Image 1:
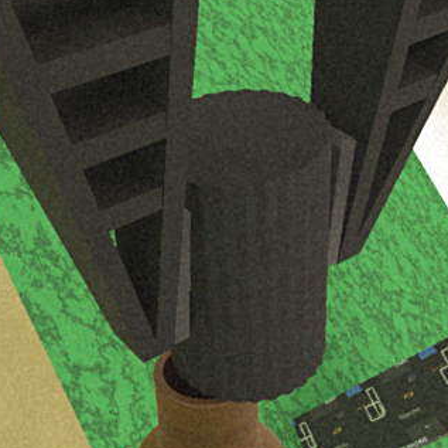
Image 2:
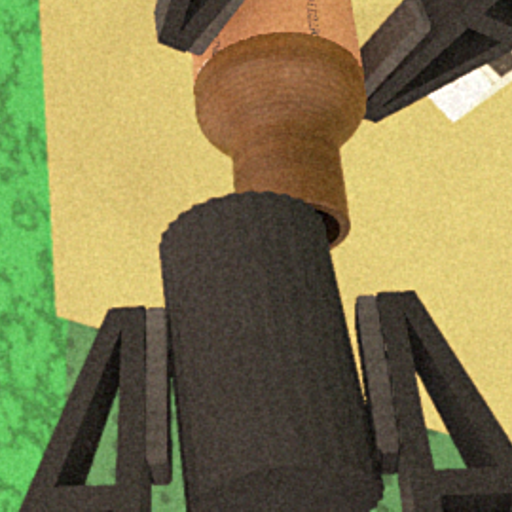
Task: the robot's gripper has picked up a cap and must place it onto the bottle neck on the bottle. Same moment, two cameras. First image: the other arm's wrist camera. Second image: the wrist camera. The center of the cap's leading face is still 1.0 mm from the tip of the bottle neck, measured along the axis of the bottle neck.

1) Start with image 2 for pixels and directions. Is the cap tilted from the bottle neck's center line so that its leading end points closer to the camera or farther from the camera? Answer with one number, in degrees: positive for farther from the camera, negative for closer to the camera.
2.3
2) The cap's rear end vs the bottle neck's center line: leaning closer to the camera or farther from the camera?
Closer
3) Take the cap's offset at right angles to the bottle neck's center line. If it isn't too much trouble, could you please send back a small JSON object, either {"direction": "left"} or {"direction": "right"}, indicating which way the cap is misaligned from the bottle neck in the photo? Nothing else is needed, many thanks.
{"direction": "left"}
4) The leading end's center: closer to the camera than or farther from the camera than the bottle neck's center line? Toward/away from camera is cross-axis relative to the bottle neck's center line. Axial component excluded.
Closer
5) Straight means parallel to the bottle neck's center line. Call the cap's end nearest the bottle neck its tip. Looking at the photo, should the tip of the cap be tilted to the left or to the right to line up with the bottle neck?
To the right.
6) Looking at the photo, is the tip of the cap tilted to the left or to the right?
To the left.
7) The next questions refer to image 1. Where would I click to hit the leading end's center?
[247, 345]
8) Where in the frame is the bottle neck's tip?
[205, 369]
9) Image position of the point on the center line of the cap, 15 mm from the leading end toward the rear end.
[241, 247]
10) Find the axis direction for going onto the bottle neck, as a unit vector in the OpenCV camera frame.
[0.09, 0.80, 0.59]
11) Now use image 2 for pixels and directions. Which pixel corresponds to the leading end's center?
[241, 240]
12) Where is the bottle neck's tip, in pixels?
[293, 232]
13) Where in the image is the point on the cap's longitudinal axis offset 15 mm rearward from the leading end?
[262, 365]
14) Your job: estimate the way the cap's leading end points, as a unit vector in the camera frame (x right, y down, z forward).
[-0.09, -0.73, 0.68]
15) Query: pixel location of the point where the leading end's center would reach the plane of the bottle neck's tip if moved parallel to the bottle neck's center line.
[241, 232]
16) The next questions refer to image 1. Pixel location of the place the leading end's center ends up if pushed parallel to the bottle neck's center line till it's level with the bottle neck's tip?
[247, 352]
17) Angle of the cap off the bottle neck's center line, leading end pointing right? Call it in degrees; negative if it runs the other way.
2.2
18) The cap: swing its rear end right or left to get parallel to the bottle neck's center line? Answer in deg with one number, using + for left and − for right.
-2.2
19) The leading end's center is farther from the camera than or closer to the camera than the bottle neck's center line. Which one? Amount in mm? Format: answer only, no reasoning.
3 mm farther
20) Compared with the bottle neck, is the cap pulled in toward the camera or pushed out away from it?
Pushed out
